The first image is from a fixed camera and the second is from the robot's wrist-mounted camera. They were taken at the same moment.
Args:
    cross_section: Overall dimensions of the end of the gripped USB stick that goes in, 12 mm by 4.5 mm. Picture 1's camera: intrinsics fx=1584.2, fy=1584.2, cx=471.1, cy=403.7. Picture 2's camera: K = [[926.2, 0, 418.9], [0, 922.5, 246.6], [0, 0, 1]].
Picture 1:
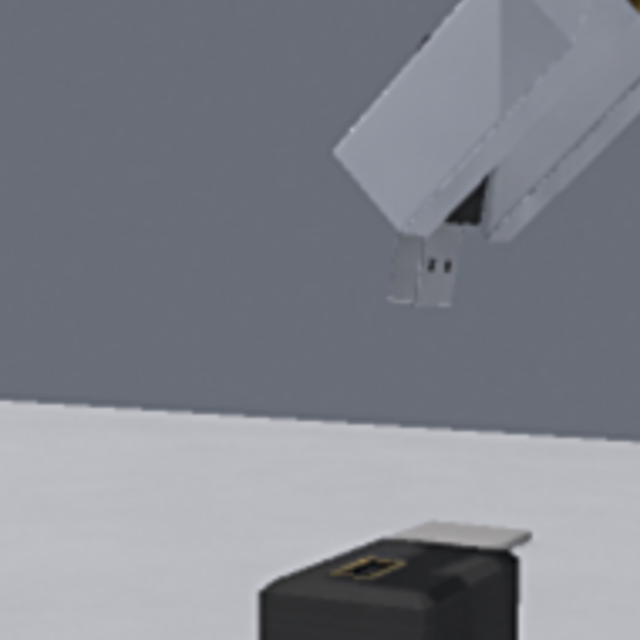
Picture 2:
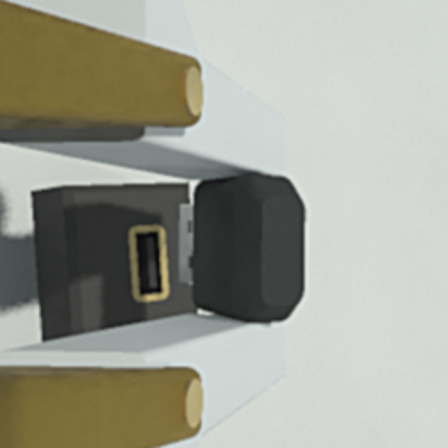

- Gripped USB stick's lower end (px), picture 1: (419, 303)
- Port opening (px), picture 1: (369, 568)
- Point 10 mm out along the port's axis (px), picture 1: (371, 501)
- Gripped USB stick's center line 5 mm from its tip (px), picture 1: (424, 268)
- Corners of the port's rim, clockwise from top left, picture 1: (337, 573), (371, 559), (400, 562), (367, 576)
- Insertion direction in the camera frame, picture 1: [-0.03, 1.00, 0.09]
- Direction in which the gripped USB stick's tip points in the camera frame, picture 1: [-0.16, 0.98, 0.11]
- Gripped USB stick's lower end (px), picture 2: (193, 243)
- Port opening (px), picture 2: (149, 263)
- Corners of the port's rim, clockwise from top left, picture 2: (134, 232), (158, 230), (163, 293), (139, 296)
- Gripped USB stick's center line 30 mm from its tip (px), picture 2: (264, 248)
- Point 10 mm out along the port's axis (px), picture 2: (169, 263)
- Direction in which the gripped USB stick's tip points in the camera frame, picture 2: [-0.51, -0.03, 0.86]
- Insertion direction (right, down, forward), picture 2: [-0.62, 0.00, 0.79]
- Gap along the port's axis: 39.6 mm
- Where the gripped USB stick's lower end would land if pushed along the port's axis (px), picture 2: (104, 244)
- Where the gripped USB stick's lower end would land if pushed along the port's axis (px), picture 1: (411, 578)

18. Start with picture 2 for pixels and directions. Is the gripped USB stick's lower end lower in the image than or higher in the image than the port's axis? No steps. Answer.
Higher

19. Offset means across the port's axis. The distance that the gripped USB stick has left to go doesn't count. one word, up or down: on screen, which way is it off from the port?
up

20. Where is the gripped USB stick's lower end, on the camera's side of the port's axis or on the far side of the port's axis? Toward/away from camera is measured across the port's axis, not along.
Camera's side

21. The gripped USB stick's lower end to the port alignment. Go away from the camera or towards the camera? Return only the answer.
Away

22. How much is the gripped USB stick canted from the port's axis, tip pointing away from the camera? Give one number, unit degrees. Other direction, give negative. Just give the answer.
7.3
